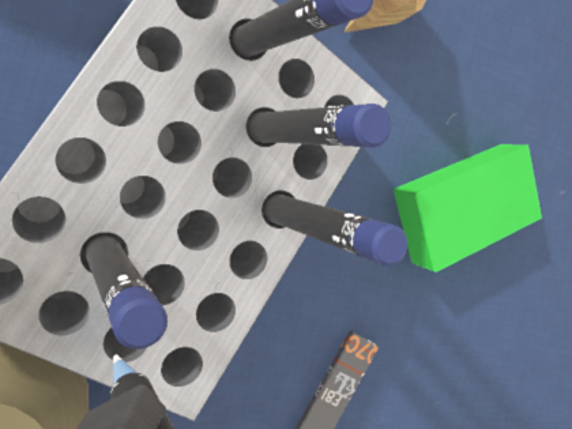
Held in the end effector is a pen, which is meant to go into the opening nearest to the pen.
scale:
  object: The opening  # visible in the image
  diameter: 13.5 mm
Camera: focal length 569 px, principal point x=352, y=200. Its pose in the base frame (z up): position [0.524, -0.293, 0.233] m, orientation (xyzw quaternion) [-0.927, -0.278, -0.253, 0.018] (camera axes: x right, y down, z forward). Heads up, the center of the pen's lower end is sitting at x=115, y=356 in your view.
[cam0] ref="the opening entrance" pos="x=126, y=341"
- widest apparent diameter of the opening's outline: 48 px
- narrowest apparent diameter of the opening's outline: 40 px
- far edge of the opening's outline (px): x=133, y=360
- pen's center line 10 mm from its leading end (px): x=121, y=369
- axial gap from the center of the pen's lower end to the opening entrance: 9.4 mm
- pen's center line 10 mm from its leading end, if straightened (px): x=120, y=369
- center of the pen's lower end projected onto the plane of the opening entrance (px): x=112, y=346

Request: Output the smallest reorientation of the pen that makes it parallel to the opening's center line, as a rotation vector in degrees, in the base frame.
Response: [0, -3, 0]

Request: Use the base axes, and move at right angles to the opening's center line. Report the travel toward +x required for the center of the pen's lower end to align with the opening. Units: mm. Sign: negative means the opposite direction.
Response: 3.0

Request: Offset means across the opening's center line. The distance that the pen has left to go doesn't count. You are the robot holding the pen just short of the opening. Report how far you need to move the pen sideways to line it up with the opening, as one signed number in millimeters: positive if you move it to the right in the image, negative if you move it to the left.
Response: +4.2 mm

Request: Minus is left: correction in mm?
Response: 4.2 mm

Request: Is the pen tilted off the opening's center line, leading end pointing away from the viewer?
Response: no

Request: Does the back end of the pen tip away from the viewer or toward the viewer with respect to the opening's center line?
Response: away

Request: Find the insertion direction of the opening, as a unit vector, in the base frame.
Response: [0.00, 0.00, -1.00]

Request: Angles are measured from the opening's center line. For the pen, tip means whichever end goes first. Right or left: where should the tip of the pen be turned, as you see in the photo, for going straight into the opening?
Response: right
